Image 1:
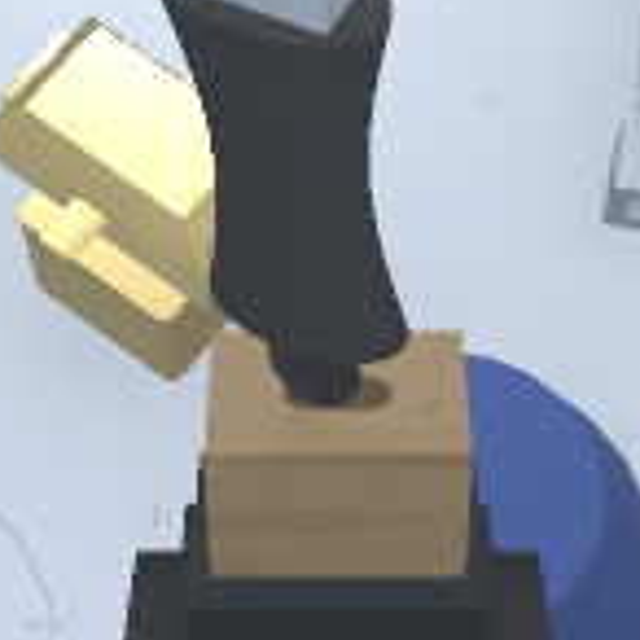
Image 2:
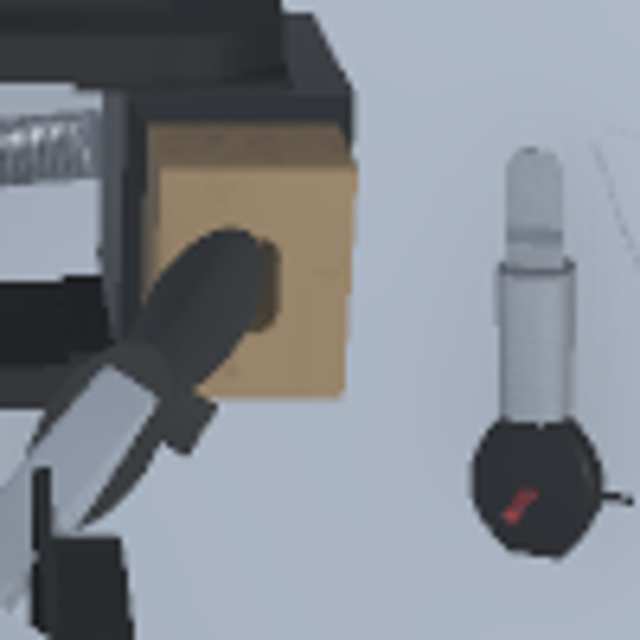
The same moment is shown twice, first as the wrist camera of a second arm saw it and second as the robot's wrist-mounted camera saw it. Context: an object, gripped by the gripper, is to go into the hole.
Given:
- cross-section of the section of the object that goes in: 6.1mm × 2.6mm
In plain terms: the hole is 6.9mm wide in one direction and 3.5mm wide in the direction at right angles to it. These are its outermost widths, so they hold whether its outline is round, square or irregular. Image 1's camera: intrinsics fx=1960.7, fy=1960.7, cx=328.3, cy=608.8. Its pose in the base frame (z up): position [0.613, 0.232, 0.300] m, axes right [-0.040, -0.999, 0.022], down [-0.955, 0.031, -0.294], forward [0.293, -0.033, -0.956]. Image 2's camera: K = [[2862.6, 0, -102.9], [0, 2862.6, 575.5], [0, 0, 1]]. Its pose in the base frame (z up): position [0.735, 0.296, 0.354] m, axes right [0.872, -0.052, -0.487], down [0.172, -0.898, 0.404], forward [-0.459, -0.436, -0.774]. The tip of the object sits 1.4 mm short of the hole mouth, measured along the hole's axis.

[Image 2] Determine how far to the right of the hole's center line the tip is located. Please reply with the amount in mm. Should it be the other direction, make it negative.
-1.5
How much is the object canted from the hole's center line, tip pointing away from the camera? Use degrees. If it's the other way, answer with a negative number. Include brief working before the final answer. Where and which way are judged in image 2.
Tip at (226, 277)
50 mm back along its center line: (21, 532)
If it were straight, that would be at (330, 609)
The difference has a component of 145.2 px nearer to the camera
At about 17.34 px/mm, that's 145.2 / 17.34 = 8.4 mm
Its back end leans asin(8.4 / 50) = 10° that way, so its tip points further from the camera
Answer: 10
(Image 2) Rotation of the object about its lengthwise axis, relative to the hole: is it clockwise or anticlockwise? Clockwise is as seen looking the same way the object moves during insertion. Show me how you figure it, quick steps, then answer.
Across its tip, its midline runs from (216, 270) to (235, 283)
Matched to the hole, that would run from (214, 276) to (237, 278)
So it's rolled about 29° clockwise
Answer: clockwise
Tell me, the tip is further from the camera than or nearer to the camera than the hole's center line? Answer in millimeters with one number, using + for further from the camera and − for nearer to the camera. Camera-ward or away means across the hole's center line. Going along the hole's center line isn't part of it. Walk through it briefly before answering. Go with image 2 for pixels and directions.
Image 2: tip at (226, 277), hole at (253, 286)
Image 1: tip at (318, 393), hole at (337, 391)
Let g be the gap along the axis, d the offset away from image 2's camera, and s the offset to the right in image 2
s ≈ -1.5 mm
In image 2 it looks -1.2 mm out along the axis: 0.36 g + 0.93 d + 0.01 s = -1.2
In image 1 it looks -0.1 mm out along the axis: 0.8 g + 0.2 d + 0.57 s = -0.1
Solving: g = 1.4 mm, d = -1.8 mm
Answer: -1.8
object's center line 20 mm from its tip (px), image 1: (292, 185)
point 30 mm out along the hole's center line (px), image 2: (313, 464)
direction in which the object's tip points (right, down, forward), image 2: [0.31, -0.36, 0.88]
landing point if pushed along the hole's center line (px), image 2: (223, 270)
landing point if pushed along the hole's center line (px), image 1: (318, 411)
